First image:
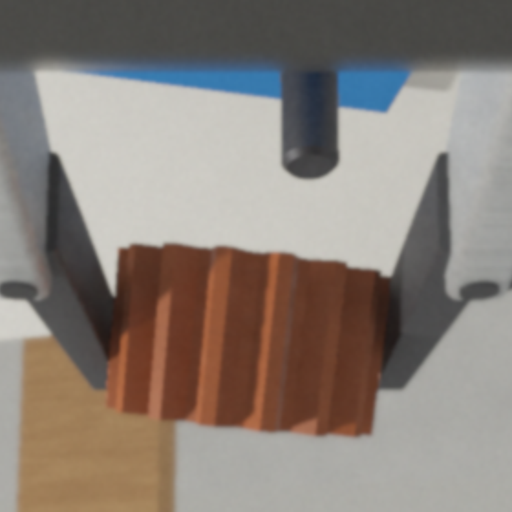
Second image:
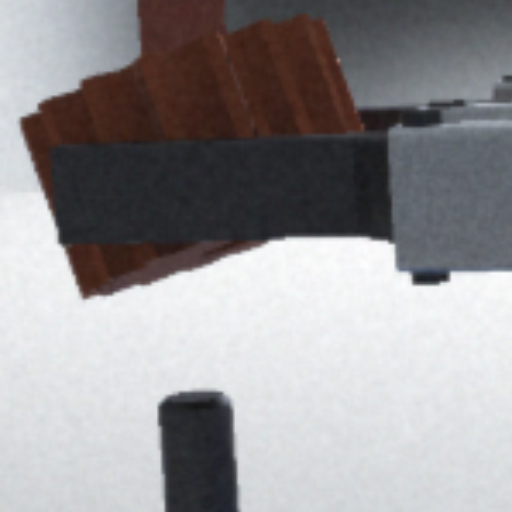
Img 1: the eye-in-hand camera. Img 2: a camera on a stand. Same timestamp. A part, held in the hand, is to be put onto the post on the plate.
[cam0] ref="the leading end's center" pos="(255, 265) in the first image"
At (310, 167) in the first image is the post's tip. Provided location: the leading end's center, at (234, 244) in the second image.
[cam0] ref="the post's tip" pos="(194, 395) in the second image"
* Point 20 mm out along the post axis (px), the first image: (311, 286)
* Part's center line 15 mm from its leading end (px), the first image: (245, 364)
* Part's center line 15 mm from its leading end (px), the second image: (195, 135)
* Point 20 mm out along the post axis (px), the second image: (183, 240)
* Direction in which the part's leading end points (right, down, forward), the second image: [0.35, 0.94, -0.04]
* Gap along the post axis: 18 mm
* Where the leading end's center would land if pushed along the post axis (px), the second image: (243, 382)
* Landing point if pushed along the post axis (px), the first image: (255, 154)
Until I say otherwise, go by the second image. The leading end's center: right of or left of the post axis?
Right
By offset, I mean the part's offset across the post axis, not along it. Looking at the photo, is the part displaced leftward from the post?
No
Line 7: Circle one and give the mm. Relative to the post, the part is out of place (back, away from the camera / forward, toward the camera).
Back, away from the camera, 7 mm
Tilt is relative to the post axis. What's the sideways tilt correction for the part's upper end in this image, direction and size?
Right, 16°
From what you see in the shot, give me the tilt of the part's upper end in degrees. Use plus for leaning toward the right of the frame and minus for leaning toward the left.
-16°
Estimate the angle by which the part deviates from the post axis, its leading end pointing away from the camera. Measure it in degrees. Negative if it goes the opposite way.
-12
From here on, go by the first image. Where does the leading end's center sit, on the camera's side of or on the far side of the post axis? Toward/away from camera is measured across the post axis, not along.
Camera's side
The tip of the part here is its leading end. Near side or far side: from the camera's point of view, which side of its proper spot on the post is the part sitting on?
Near side
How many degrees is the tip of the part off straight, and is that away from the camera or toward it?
19°, toward the camera
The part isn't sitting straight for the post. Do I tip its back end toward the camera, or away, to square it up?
Toward
